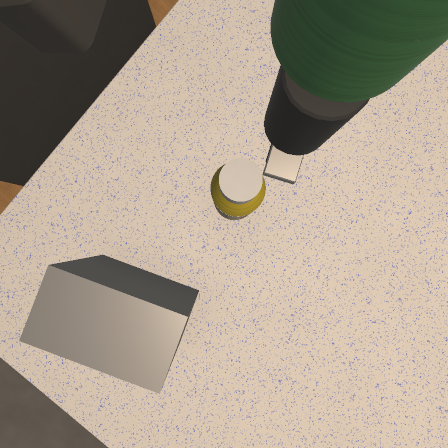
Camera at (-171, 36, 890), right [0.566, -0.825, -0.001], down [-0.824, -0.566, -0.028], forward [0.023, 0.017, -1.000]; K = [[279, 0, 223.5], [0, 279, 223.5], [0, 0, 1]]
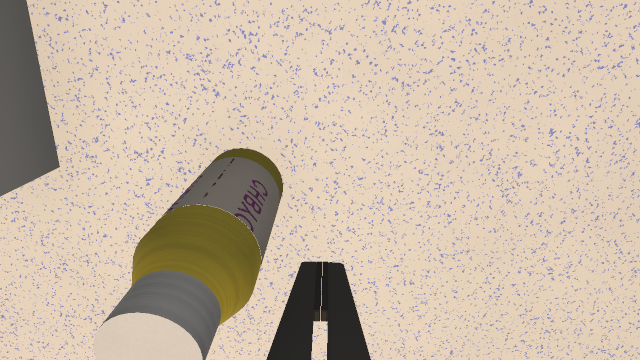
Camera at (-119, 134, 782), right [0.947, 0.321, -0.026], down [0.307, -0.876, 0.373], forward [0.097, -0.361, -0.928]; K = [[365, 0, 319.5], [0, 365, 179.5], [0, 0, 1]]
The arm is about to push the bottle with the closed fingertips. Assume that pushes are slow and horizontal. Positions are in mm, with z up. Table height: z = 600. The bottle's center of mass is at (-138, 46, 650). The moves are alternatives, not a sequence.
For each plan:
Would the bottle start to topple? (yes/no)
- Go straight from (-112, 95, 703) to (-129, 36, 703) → yes
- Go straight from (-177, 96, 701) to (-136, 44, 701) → yes
